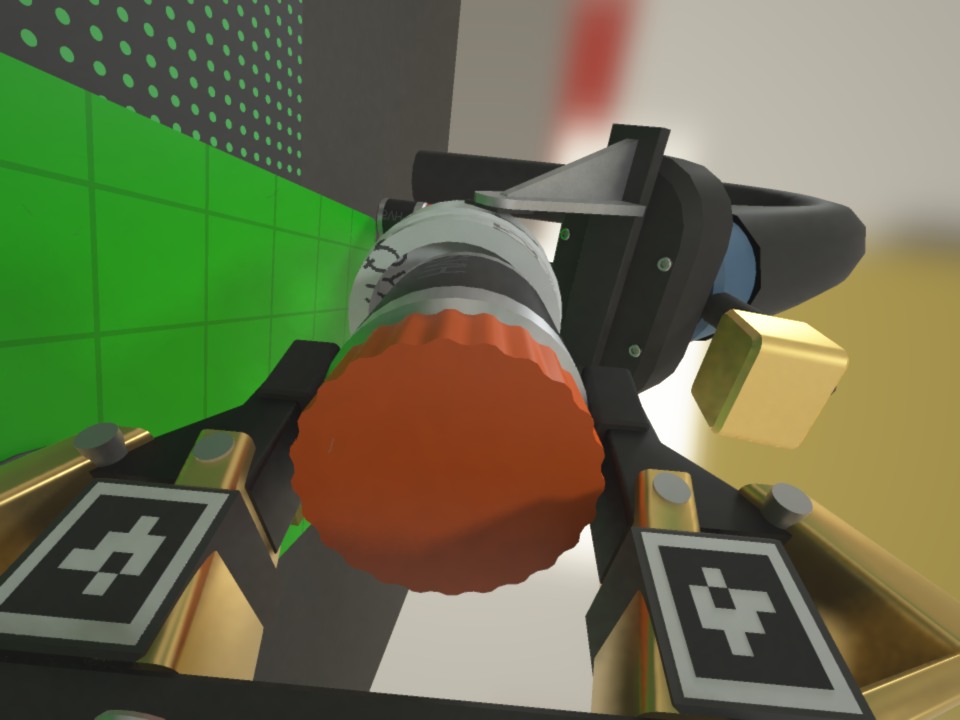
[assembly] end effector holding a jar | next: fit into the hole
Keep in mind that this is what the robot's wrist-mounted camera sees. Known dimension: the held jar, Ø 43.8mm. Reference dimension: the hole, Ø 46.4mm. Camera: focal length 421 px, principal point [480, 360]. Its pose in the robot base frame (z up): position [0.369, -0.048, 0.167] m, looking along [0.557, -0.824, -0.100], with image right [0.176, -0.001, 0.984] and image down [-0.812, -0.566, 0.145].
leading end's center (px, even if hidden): [464, 335]
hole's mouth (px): [453, 329]
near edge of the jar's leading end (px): [482, 261]
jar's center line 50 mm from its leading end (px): [452, 444]
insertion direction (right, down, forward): [0.05, -0.45, 0.89]
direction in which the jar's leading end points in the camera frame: [0.00, -0.39, 0.92]
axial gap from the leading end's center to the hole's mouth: 2.9 mm
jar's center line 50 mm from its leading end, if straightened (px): [439, 461]
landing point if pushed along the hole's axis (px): [465, 331]
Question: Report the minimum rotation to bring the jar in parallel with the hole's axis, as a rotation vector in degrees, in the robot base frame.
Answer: [-1, -2, 4]
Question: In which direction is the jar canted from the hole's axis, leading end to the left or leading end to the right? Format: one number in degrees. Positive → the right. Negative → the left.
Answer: -1
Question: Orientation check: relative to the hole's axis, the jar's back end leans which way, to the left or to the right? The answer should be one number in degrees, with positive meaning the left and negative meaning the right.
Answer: -1
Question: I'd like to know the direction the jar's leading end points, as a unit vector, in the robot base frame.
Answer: [0.83, -0.54, -0.14]
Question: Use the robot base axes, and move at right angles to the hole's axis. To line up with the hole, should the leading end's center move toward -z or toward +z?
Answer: -z
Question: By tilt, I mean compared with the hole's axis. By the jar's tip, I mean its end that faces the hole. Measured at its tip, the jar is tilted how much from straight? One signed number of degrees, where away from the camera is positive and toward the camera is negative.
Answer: +4°
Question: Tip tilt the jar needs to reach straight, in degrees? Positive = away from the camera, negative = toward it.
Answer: -4°
